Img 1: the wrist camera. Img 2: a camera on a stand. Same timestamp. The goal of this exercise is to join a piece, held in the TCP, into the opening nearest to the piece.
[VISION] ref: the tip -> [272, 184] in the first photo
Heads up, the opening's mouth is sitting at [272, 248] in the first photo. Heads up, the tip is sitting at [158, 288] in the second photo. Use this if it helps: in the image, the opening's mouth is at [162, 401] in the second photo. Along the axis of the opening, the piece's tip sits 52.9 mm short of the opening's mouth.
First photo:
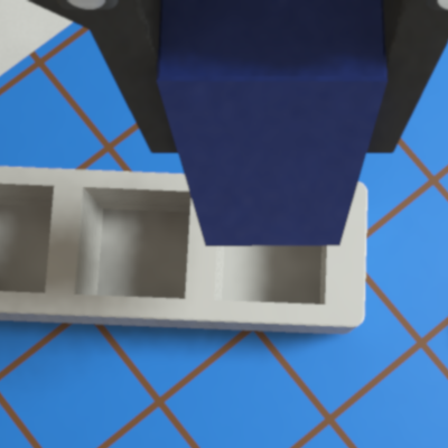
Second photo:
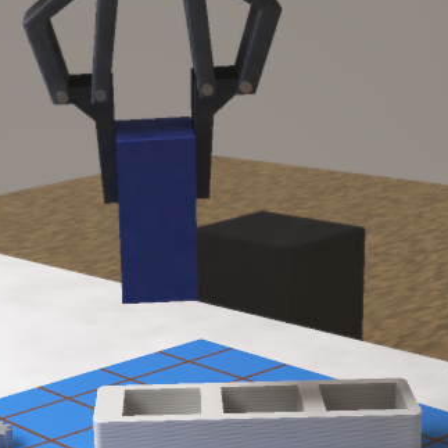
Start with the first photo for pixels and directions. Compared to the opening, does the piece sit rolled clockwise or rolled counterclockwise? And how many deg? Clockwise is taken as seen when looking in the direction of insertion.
3 degrees counterclockwise

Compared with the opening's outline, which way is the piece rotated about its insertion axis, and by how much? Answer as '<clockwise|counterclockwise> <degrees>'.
counterclockwise 3

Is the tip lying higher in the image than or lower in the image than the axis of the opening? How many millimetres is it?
4.3 mm higher

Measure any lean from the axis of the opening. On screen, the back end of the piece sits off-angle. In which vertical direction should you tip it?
Down
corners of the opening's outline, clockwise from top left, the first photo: [220, 192], [328, 197], [325, 304], [214, 300]
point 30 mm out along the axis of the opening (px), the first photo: [271, 225]
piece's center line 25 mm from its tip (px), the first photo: [272, 133]
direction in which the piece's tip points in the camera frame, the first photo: [-0.01, 0.25, 0.97]
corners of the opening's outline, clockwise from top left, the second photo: [124, 389], [200, 387], [202, 414], [122, 416]
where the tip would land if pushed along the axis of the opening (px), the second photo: [162, 404]
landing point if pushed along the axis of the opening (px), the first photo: [272, 234]
